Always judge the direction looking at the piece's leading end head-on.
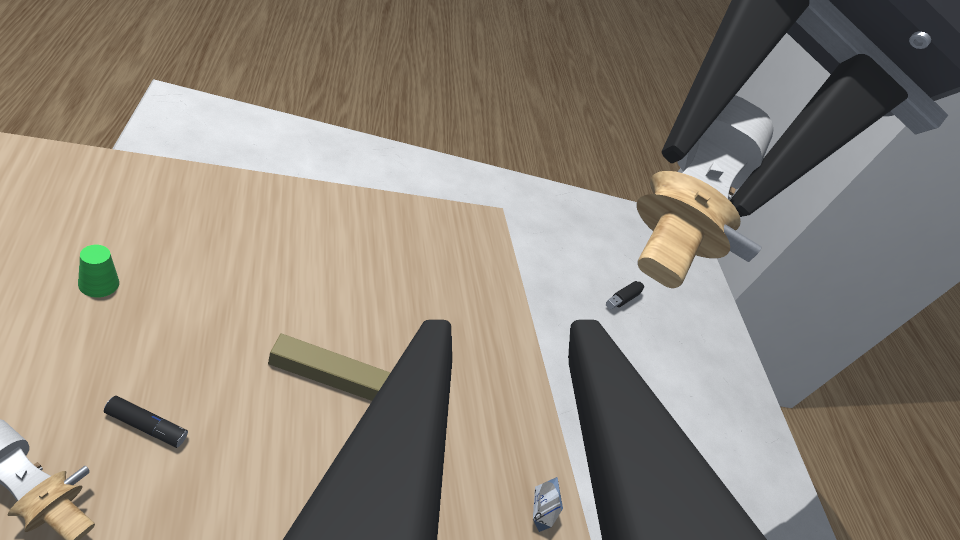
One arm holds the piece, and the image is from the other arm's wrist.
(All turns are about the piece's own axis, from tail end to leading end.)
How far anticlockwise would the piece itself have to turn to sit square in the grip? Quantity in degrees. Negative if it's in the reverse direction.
-13.1
